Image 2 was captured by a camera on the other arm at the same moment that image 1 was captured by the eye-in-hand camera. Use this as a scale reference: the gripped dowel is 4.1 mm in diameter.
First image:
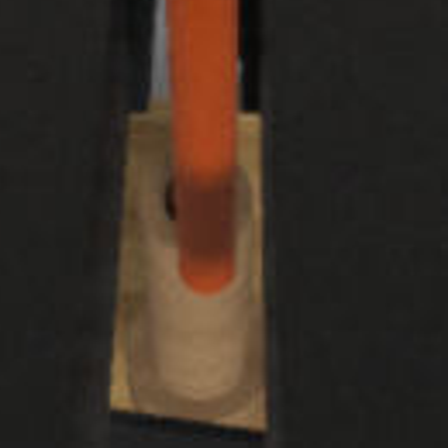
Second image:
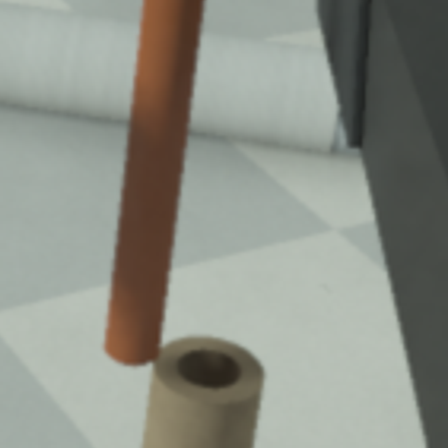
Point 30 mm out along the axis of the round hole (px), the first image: (192, 12)
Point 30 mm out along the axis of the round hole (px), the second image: (262, 1)
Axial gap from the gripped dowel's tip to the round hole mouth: 2 mm
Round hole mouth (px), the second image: (208, 368)
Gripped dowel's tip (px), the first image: (207, 268)

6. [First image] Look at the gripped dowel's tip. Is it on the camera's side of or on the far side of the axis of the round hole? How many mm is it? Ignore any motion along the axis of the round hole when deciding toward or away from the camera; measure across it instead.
6 mm to the camera's side

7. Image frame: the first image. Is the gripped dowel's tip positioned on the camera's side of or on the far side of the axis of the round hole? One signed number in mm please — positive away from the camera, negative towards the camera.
-6
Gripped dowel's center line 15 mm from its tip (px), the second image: (153, 172)
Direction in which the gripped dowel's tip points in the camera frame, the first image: [0.00, 0.50, 0.87]
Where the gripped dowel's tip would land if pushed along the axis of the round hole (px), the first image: (207, 279)
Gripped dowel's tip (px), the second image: (131, 352)
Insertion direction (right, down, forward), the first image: [0.00, 0.50, 0.87]

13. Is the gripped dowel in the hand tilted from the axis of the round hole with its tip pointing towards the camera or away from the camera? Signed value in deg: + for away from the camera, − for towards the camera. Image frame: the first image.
0
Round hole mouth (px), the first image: (196, 198)
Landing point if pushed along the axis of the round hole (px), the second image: (128, 375)

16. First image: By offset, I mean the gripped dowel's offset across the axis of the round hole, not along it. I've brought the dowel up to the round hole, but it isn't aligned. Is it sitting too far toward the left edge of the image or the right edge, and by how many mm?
The right edge, 1 mm

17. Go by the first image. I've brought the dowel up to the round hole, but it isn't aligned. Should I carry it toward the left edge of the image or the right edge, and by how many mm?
The left edge, 1 mm
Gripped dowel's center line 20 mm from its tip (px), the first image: (204, 155)
